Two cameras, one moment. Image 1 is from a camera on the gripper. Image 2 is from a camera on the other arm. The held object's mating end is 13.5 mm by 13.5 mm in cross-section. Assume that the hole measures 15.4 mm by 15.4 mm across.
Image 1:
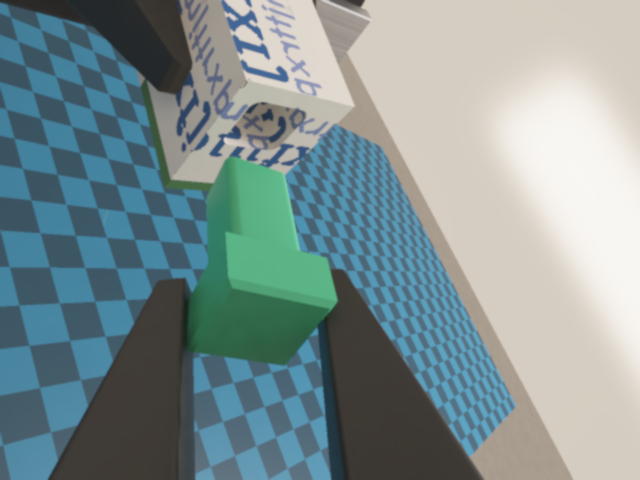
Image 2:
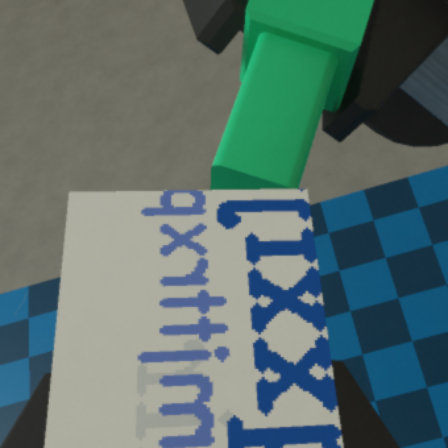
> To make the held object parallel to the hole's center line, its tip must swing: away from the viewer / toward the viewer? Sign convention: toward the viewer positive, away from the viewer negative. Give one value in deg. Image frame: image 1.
24
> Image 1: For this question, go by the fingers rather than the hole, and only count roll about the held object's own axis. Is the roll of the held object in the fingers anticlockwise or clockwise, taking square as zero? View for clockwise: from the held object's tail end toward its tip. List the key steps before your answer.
Across its tip, its midline runs from x=215, y=179 to x=274, y=197
Square in the fingers, that would run from x=213, y=191 to x=277, y=186
So it's rolled about 26° clockwise
Final answer: Clockwise
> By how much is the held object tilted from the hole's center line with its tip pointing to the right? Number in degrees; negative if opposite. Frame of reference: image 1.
5
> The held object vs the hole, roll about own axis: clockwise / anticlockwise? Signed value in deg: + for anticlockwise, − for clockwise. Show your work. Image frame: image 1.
Across its tip, its midline runs from x=215, y=179 to x=274, y=197
Matched to the hole, that would run from x=216, y=177 to x=273, y=198
So it's rolled about 4° anticlockwise
Final answer: 4
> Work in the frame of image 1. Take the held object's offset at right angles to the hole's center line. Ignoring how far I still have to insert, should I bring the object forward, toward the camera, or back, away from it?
I should bring it back.
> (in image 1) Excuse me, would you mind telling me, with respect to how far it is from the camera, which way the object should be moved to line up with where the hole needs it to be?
Farther from the camera
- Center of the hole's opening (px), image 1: x=265, y=127
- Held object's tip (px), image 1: x=245, y=188
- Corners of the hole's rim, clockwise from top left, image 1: x=254, y=99, x=311, y=112, x=274, y=151, x=219, y=143
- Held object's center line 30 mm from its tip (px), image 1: x=257, y=297
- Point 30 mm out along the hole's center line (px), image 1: x=304, y=247
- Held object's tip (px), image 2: x=251, y=196
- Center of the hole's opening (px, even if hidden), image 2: x=209, y=249
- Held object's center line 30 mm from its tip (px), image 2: x=301, y=46
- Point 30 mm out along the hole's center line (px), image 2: x=204, y=103
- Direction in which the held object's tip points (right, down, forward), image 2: [-0.27, 0.91, -0.31]
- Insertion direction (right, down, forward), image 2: [0.09, 0.85, -0.52]
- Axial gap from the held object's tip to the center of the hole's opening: 13.8 mm
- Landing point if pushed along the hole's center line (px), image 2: x=257, y=266
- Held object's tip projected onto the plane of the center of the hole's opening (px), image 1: x=229, y=135
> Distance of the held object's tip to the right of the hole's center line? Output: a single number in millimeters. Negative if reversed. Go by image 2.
6.7
